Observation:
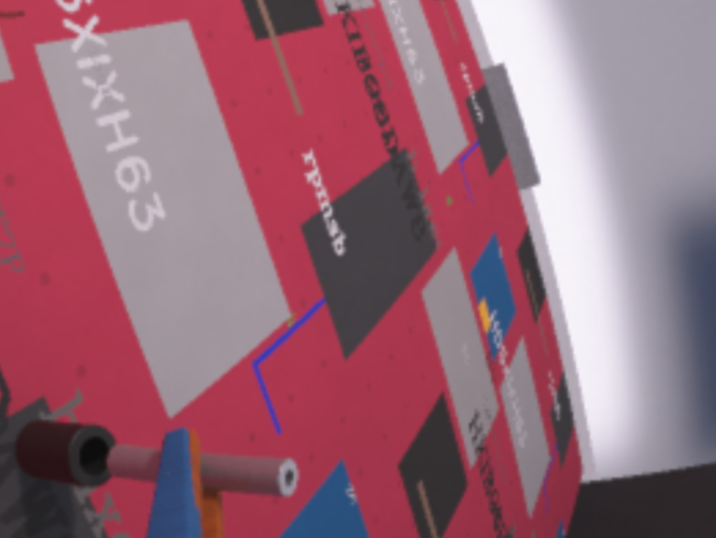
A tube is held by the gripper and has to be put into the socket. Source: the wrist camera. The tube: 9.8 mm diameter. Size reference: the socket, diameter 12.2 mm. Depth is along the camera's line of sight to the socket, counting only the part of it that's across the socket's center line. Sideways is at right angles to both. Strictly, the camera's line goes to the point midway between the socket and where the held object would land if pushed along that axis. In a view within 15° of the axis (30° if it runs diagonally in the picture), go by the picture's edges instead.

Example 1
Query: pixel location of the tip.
[118, 460]
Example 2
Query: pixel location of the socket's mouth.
[95, 456]
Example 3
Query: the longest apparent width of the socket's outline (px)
40
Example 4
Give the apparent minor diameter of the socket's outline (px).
31
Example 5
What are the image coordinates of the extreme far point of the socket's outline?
[110, 458]
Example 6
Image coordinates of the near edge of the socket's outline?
[79, 454]
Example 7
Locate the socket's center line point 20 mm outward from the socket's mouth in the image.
[143, 461]
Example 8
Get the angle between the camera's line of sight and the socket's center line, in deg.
41
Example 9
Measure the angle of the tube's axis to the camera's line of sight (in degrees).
51
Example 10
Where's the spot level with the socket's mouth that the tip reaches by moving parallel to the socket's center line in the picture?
[93, 457]
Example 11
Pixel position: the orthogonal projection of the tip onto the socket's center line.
[119, 459]
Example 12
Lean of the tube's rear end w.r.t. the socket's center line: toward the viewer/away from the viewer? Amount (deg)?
8 degrees away
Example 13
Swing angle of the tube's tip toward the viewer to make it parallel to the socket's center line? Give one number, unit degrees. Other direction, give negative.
-8
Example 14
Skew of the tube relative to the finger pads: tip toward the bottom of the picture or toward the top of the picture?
Up
